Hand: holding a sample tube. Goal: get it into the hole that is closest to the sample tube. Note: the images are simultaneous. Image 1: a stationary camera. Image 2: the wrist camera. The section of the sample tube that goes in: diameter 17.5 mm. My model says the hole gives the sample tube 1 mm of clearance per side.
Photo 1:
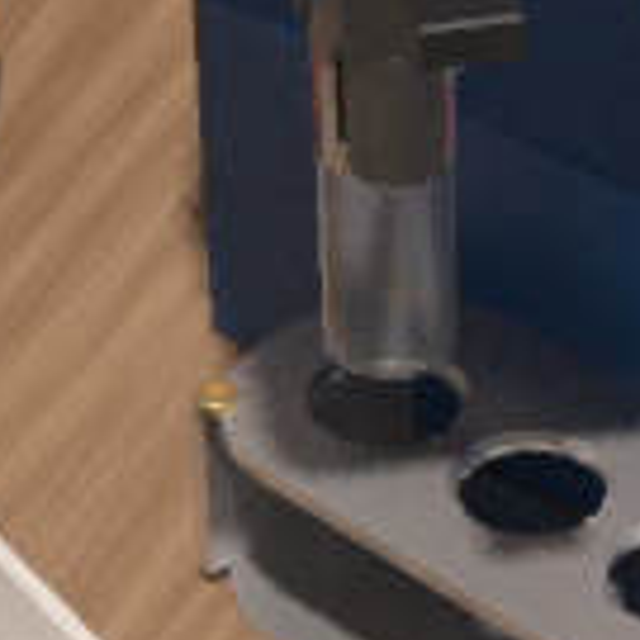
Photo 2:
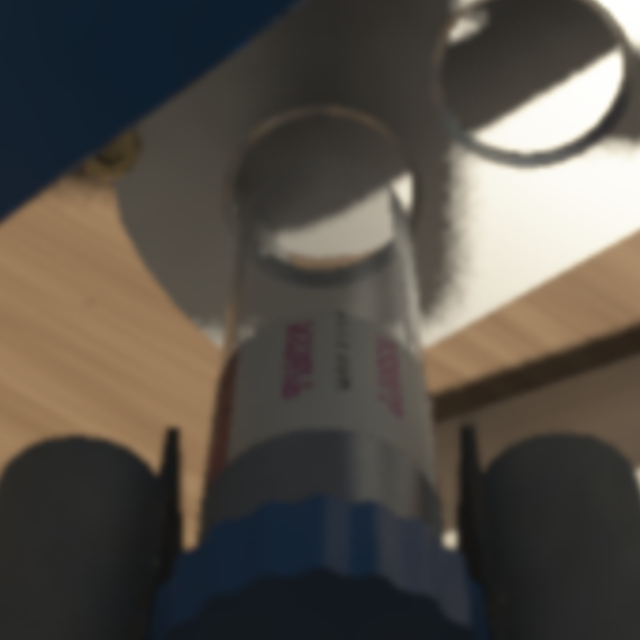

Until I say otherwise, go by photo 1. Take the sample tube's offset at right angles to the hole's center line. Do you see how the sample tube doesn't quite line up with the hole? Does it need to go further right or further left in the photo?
It needs to go further left.
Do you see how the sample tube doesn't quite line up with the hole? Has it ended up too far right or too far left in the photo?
It's ended up too far right.
